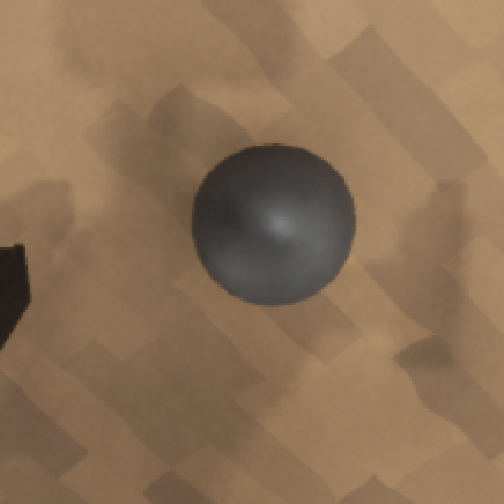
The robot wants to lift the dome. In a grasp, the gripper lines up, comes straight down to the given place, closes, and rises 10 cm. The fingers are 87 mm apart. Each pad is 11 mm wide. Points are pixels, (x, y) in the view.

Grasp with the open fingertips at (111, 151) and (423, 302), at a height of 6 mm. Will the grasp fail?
No
